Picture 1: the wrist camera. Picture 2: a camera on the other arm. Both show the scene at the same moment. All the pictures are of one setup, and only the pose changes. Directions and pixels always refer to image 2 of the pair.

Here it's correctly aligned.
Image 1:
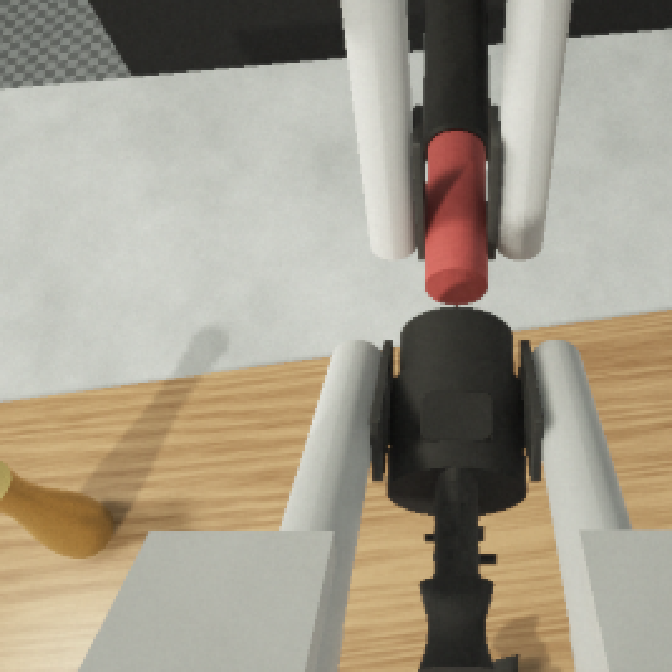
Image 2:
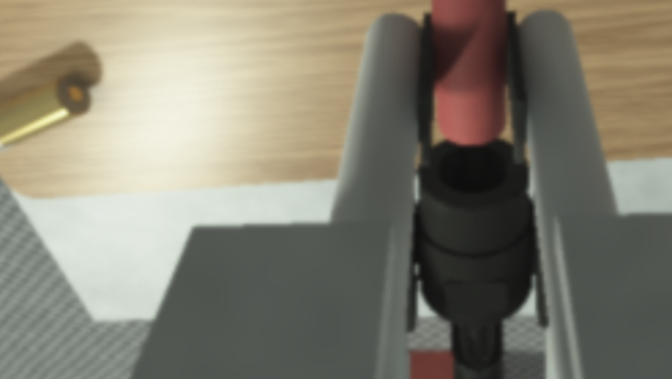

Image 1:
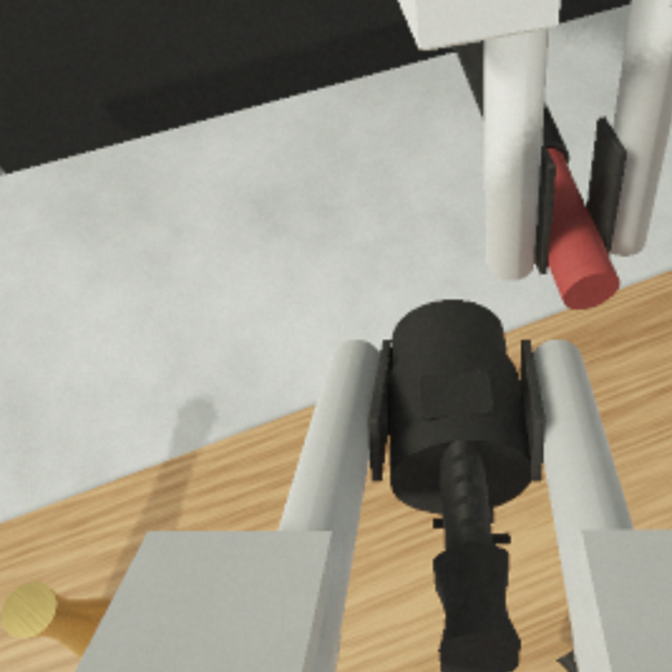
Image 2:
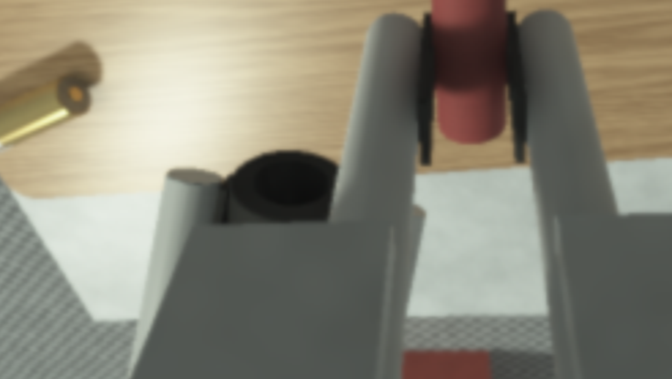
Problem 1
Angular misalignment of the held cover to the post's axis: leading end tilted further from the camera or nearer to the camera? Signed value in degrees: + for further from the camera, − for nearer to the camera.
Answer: 7
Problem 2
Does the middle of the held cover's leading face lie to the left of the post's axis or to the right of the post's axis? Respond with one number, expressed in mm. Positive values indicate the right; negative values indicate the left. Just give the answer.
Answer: -27.7
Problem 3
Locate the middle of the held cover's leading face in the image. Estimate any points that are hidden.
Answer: (291, 182)

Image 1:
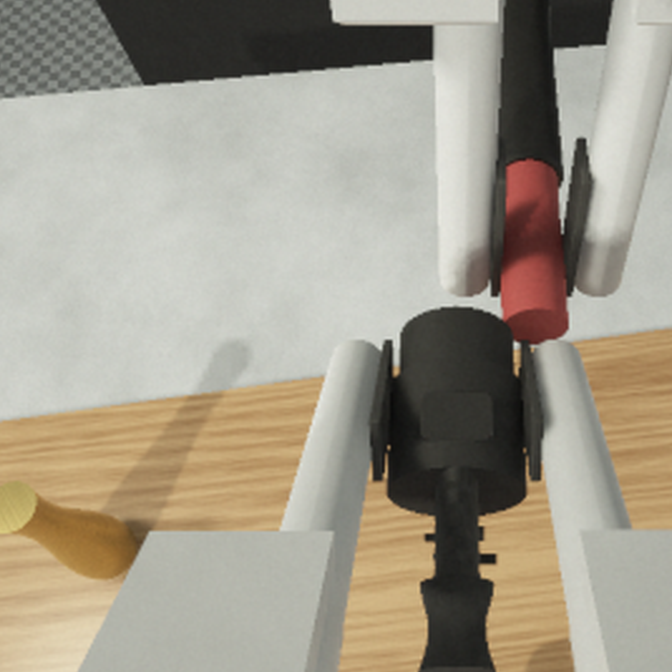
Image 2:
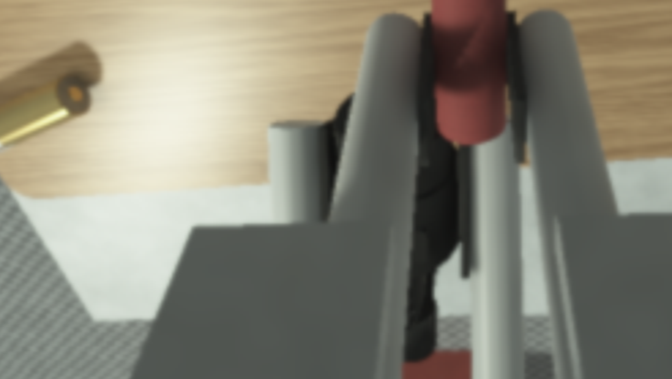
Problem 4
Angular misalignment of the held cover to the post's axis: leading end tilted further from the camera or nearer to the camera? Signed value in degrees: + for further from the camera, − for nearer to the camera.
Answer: 0
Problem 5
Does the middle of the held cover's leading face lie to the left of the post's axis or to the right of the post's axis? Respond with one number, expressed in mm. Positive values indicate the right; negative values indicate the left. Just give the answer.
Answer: -12.1
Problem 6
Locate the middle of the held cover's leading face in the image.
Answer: (391, 114)
